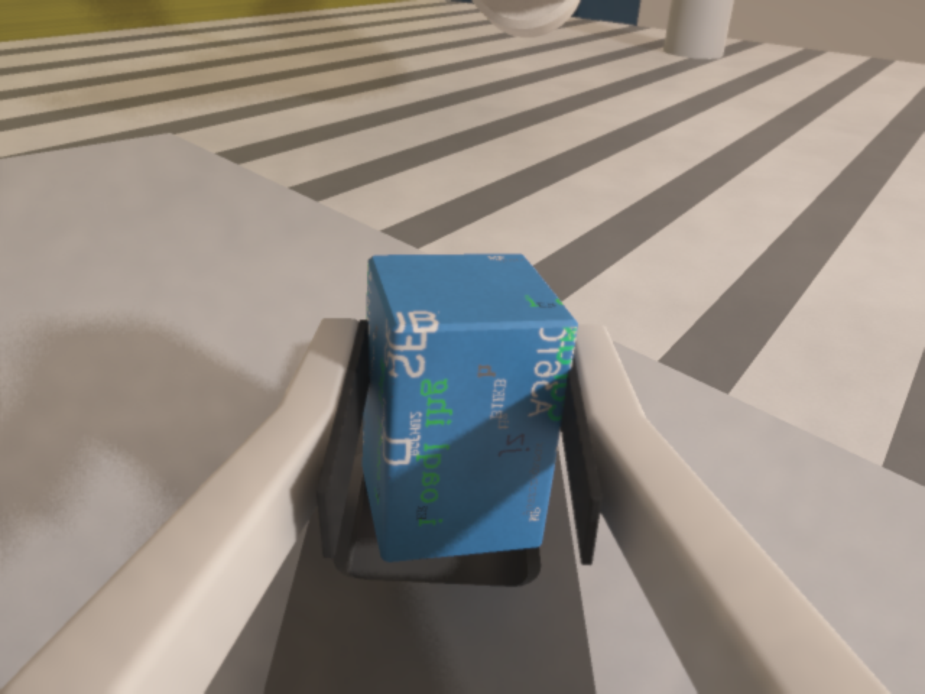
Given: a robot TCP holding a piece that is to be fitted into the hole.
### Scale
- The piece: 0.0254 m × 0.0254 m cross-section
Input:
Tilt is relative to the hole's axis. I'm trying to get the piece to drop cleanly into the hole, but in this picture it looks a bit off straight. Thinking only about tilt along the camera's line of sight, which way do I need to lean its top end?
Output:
Toward the camera

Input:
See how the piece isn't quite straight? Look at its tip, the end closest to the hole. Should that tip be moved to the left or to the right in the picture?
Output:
Right

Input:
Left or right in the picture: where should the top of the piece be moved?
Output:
Left

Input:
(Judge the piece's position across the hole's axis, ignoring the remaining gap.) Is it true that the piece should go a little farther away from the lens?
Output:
Yes

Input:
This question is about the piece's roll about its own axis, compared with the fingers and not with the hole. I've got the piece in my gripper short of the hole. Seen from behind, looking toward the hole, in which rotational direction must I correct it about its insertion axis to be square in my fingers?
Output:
Clockwise

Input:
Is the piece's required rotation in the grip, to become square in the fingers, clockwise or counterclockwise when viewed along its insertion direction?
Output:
Clockwise

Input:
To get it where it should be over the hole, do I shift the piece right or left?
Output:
left

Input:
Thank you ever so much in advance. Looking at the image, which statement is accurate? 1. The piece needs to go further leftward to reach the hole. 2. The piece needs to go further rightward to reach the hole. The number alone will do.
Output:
1

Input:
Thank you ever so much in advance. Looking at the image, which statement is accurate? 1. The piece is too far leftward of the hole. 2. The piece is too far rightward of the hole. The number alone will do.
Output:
2

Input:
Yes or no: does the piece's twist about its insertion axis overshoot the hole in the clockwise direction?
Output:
No

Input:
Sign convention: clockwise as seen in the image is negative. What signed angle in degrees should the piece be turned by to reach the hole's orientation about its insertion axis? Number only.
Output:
-14

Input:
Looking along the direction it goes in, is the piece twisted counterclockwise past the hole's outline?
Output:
Yes.
